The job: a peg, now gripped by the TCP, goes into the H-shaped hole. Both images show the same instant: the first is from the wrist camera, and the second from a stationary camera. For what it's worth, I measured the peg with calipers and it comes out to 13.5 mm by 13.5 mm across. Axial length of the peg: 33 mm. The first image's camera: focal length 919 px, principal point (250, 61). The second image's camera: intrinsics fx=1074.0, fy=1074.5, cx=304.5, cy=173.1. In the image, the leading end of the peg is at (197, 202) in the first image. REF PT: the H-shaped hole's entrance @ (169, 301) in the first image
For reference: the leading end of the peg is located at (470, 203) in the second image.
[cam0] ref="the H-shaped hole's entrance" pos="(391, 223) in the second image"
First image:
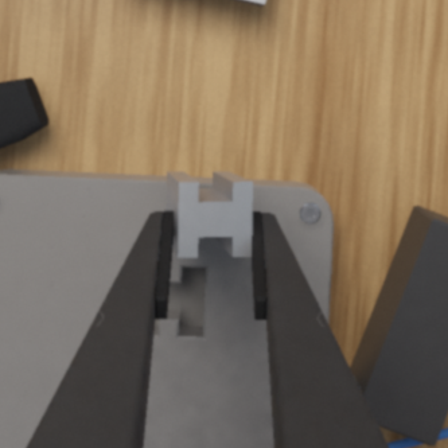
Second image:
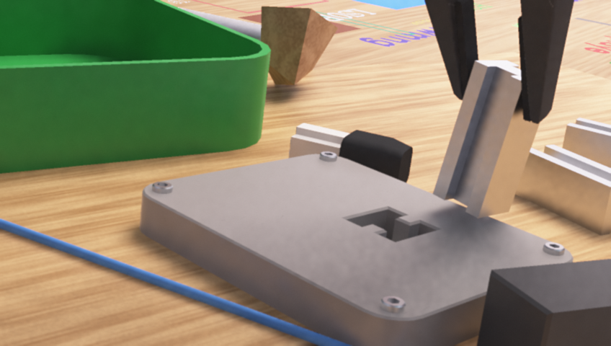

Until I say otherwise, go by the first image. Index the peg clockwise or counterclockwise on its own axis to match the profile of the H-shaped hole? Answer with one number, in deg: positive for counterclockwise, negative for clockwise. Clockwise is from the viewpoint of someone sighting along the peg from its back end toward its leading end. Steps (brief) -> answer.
Across its leading end, its midline runs from (197, 234) to (198, 171)
Matched to the H-shaped hole, that would run from (196, 234) to (199, 171)
So it's rolled about 2° counterclockwise
Answer: -2
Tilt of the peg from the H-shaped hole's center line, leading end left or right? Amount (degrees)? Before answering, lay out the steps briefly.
Leading end at (197, 202)
30 mm back along its center line: (213, 217)
If it were straight, that would be at (194, 229)
The difference has a component of 18.8 px right
At about 5.44 px/mm, that's 18.8 / 5.44 = 3.5 mm
Its back end leans asin(3.5 / 30) = 7° that way, so its leading end points left
Answer: 7 deg left
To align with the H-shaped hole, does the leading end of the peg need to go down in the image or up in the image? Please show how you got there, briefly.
Leading end at (197, 202), H-shaped hole at (169, 301)
Gap along the axis ≈ 2.9 mm
Pushed straight in, it lands at (197, 200)
Its miss has a component of 100.9 px up in the image
Scale that way ≈ 4.54 px/mm
Offset = 100.9 / 4.54 = 22.2 mm
Answer: Down
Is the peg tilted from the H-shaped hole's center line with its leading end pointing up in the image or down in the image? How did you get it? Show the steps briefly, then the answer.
Leading end at (197, 202)
30 mm back along its center line: (213, 217)
If it were straight, that would be at (194, 229)
The difference has a component of 11.8 px up in the image
At about 5.42 px/mm, that's 11.8 / 5.42 = 2.2 mm
Its back end leans asin(2.2 / 30) = 4° that way, so its leading end points down in the image
Answer: Down
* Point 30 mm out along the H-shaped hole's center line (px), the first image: (161, 345)
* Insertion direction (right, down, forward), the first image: [-0.04, -0.01, 1.00]
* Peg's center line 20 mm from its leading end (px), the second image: (496, 125)
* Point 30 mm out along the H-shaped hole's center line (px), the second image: (411, 95)
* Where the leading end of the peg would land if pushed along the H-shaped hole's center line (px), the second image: (468, 214)
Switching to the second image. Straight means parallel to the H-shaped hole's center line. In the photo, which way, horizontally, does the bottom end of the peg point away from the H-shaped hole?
Left
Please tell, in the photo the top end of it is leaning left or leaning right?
right
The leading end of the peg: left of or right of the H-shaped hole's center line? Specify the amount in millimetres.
17.3 mm right
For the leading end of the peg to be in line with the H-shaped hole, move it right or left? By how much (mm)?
17.3 mm left
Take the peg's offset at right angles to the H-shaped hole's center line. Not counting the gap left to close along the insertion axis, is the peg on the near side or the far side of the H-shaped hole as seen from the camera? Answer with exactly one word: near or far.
far
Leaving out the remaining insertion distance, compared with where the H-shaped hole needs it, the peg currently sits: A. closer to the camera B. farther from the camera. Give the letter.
B
